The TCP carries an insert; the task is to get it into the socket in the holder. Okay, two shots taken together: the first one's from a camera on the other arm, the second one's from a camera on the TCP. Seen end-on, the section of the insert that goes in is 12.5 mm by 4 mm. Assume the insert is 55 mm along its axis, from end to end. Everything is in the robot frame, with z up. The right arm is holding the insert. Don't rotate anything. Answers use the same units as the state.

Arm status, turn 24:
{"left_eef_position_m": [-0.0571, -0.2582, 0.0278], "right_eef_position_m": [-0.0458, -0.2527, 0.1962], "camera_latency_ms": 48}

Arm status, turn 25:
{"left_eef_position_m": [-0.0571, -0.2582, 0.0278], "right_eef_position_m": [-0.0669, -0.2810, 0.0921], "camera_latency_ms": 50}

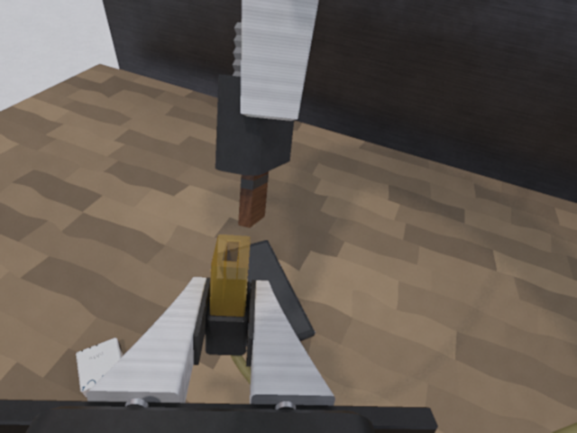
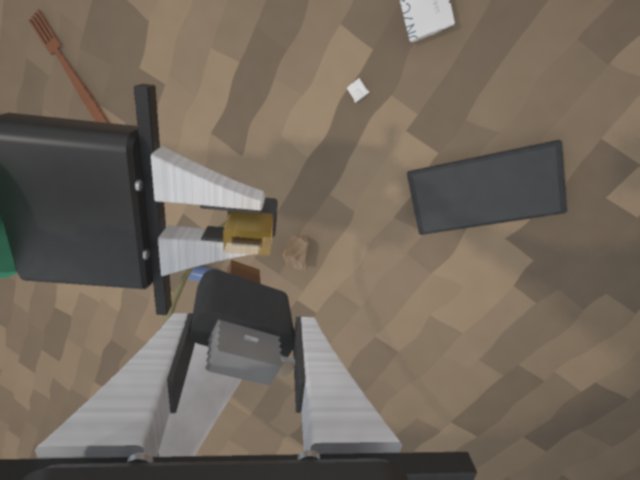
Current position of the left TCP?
[-0.0571, -0.2582, 0.0278]
